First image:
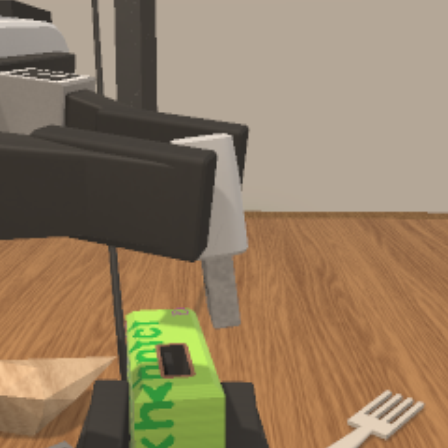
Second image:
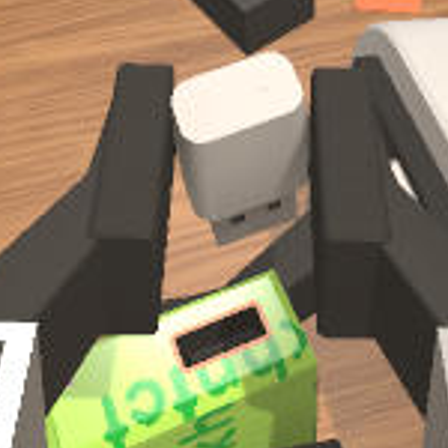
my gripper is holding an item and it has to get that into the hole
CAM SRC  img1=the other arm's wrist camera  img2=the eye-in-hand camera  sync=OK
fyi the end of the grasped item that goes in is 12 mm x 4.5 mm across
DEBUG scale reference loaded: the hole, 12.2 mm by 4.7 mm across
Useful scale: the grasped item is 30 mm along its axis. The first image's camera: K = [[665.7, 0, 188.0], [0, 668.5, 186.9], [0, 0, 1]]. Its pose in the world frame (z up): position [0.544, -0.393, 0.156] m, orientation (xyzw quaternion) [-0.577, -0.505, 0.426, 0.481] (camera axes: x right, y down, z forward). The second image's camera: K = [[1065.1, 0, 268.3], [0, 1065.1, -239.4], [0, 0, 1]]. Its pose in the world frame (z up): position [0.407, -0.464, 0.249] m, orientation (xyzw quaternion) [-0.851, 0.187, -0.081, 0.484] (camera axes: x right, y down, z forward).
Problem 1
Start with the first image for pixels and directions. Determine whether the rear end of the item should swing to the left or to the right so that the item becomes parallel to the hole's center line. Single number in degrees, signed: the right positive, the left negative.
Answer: 8

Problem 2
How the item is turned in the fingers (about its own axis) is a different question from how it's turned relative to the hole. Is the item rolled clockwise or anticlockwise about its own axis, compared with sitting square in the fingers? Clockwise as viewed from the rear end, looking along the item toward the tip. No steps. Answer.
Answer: anticlockwise

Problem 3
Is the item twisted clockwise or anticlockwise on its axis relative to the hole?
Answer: clockwise

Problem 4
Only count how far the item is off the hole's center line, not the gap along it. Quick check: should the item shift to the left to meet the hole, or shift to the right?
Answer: It should shift to the left.

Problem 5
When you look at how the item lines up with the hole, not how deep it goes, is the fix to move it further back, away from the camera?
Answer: Yes

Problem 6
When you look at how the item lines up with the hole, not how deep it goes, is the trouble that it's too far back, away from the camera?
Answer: No

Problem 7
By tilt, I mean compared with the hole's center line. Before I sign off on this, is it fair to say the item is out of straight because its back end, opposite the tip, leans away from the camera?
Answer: Yes
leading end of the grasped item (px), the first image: [223, 316]
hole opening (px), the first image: [174, 359]
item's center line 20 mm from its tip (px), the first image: [208, 200]
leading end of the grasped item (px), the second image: [253, 218]
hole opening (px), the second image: [220, 336]
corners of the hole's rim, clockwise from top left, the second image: [173, 338], [254, 304], [267, 334], [185, 369]
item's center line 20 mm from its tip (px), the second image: [243, 141]
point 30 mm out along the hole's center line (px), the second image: [212, 195]
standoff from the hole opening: 1.2 cm
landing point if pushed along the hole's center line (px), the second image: [254, 268]
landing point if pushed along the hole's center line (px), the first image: [222, 379]
